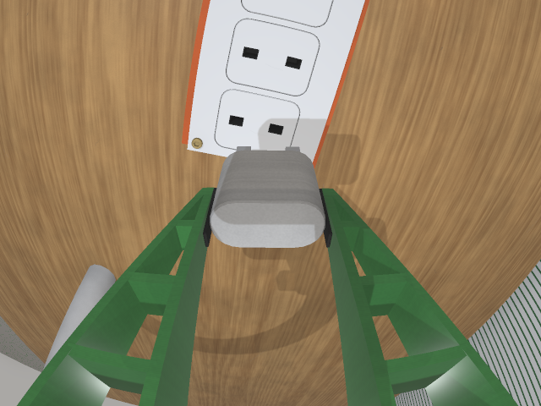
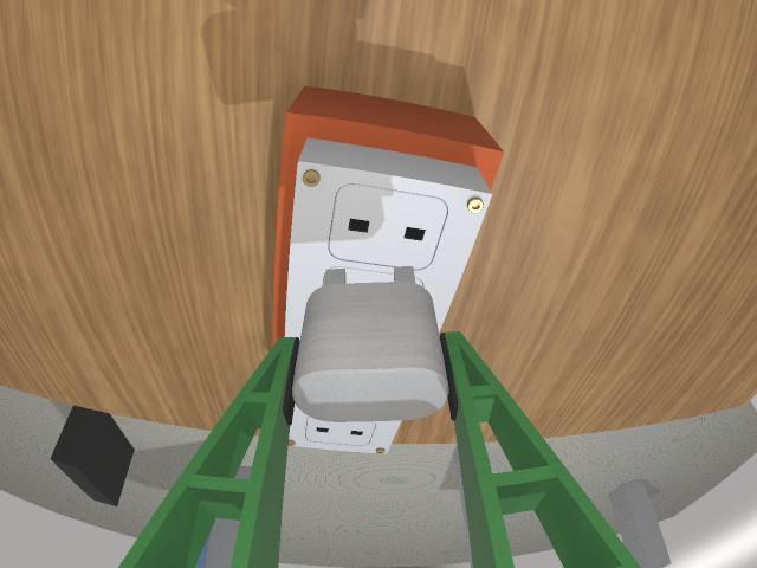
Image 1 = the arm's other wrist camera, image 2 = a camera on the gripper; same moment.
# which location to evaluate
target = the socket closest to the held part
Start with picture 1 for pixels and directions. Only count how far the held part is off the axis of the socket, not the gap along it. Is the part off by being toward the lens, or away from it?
Away from the lens, 1.0 mm.
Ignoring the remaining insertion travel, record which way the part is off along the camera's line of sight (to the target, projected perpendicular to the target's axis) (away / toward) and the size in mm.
Away, 1.0 mm
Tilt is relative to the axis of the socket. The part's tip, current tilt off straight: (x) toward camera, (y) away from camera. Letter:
x
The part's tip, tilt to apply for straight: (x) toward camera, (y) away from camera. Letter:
y
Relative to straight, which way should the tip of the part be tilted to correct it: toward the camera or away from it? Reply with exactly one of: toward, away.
away
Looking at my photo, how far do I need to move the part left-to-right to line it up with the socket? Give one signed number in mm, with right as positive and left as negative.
-7.0 mm
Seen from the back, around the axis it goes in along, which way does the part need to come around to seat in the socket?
Clockwise
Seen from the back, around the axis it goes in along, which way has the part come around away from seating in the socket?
Counterclockwise
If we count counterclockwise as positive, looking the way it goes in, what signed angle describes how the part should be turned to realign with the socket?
-12°
